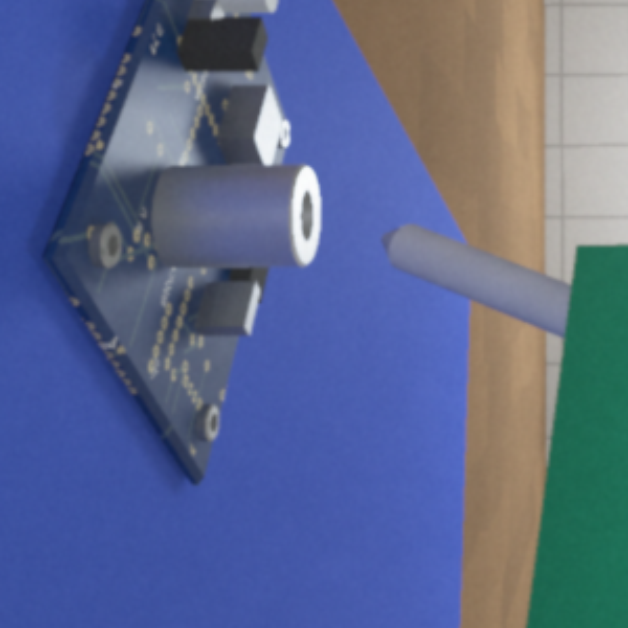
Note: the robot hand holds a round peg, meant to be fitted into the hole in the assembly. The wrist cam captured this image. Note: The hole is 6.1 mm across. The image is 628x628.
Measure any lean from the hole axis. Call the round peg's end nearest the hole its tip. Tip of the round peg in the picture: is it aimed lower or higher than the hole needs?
higher
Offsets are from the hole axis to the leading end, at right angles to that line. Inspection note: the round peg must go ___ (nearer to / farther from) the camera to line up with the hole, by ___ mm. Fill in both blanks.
Farther from, 10.5 mm
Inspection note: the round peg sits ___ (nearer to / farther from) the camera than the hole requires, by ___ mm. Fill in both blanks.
Nearer to, 10.5 mm
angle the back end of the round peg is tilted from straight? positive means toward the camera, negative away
+30.2°
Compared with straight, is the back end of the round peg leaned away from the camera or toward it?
Toward the camera
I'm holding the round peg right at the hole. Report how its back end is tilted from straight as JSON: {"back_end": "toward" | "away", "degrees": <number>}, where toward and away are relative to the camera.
{"back_end": "toward", "degrees": 30.2}
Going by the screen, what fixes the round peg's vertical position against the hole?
Bring it higher
